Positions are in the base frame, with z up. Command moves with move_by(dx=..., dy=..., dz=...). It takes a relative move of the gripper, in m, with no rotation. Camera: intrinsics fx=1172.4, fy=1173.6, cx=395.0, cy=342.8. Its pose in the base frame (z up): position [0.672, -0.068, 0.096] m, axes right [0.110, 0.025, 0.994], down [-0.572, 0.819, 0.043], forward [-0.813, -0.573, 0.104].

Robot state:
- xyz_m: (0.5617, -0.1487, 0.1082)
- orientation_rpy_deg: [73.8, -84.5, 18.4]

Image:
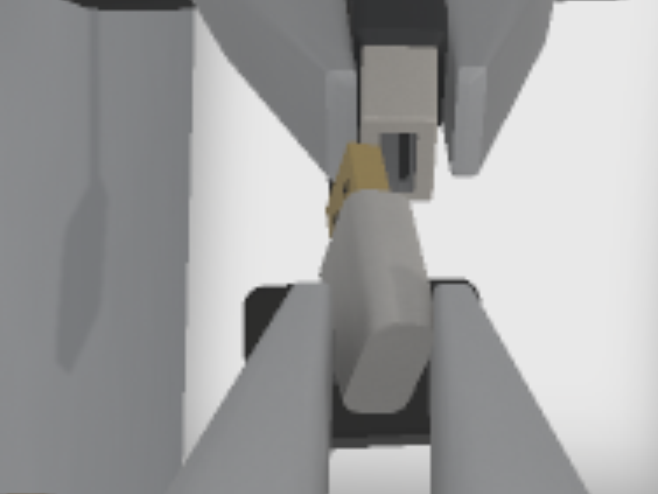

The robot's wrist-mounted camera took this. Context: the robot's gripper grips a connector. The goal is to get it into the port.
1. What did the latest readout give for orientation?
[73.8, -84.5, 18.4]
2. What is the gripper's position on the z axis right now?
0.1082
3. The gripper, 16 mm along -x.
move_by(dx=-0.0160, dy=0.0000, dz=0.0000)
